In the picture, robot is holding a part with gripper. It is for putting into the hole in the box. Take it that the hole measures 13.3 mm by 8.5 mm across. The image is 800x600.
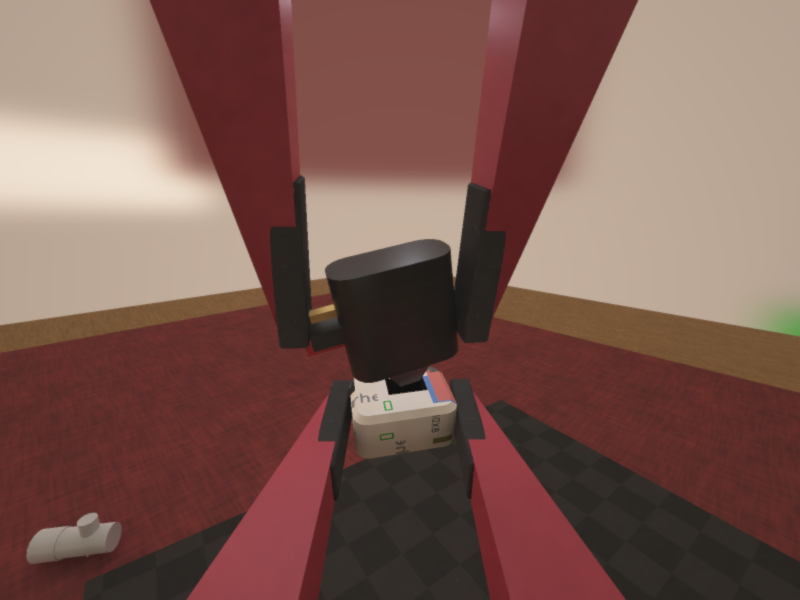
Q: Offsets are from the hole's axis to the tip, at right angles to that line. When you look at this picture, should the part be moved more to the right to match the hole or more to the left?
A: left
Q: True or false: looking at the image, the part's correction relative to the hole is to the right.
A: False
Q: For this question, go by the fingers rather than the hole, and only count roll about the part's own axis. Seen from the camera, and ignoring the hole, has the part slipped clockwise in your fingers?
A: No
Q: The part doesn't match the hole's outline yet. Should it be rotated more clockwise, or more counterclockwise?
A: It should be rotated more clockwise.
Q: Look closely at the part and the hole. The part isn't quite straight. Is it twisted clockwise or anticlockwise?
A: anticlockwise
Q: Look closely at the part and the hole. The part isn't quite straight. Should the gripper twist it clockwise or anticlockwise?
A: clockwise
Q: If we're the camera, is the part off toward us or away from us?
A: toward us
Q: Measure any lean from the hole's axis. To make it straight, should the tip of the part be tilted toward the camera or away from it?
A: The tip should be tilted 3° toward the camera.
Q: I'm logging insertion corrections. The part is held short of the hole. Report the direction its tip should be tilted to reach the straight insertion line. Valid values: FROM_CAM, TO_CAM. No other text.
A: TO_CAM
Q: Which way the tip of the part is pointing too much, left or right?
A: It points too much to the right.
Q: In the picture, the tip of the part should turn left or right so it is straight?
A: left
